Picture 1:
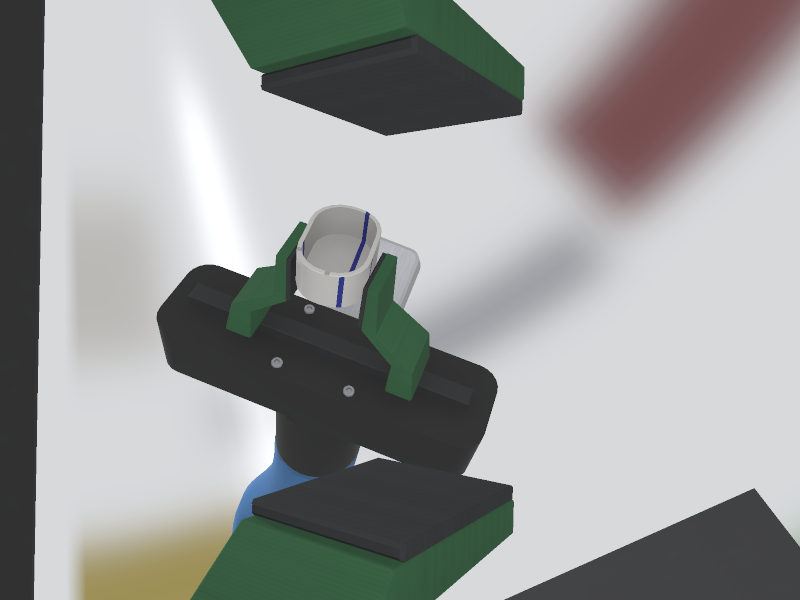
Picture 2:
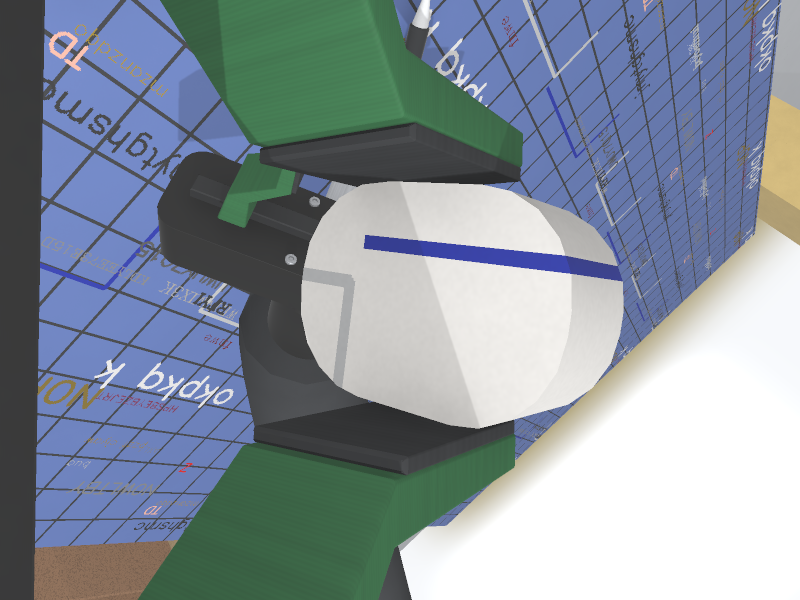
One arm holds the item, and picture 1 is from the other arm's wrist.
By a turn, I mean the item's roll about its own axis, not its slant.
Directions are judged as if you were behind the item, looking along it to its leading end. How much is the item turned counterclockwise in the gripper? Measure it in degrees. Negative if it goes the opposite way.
-6.7

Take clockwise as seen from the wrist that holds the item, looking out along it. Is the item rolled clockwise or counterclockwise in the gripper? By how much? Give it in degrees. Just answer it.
6.7° clockwise
